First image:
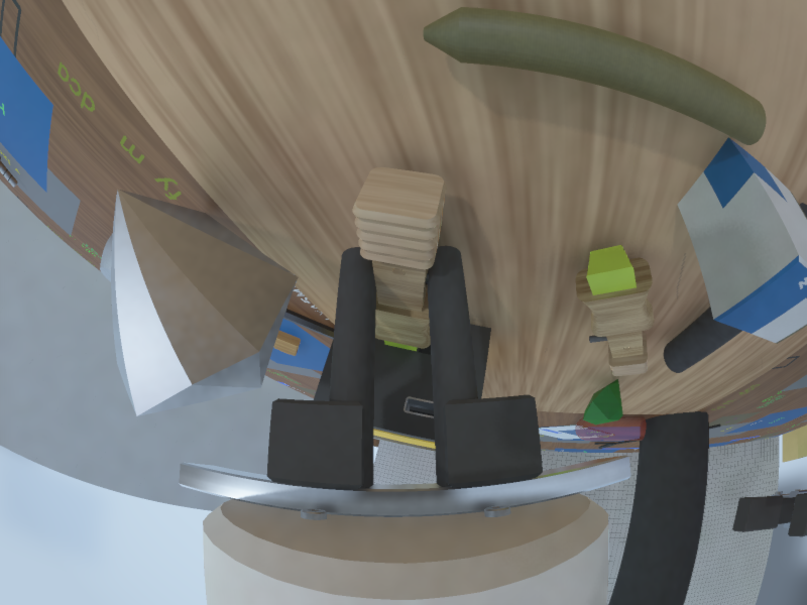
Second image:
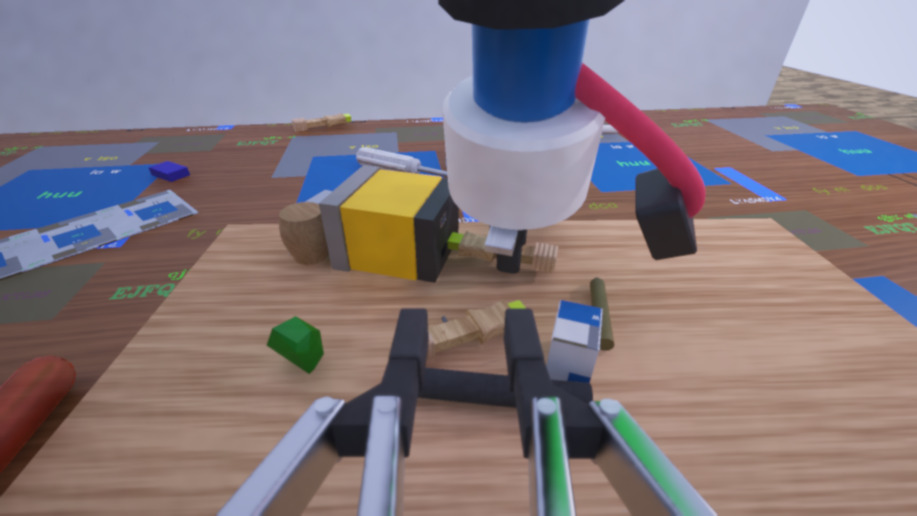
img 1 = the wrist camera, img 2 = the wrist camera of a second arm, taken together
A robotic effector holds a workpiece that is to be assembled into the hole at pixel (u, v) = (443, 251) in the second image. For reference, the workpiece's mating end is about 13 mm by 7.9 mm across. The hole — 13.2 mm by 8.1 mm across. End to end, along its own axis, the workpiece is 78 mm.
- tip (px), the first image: [402, 339]
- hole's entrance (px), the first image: [435, 346]
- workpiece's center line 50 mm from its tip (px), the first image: [402, 269]
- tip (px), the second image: [450, 241]
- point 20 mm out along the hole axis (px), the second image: [470, 255]
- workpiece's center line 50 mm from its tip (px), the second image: [516, 252]
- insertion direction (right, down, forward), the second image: [-0.97, -0.15, 0.21]
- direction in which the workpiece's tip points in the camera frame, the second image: [-0.96, -0.18, 0.21]
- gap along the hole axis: 1 mm
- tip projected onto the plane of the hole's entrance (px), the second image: [449, 240]
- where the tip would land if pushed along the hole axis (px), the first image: [403, 340]

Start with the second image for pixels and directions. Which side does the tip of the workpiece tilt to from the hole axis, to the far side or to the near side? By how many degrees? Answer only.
far side, 0.4 degrees

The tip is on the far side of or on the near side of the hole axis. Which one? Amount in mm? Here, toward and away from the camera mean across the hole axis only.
far side, 11 mm

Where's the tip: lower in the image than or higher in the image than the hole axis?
higher

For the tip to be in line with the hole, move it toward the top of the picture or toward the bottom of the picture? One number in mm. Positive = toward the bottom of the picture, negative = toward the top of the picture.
+8

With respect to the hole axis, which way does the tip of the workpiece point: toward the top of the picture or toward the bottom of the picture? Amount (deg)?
up, 1.3 degrees
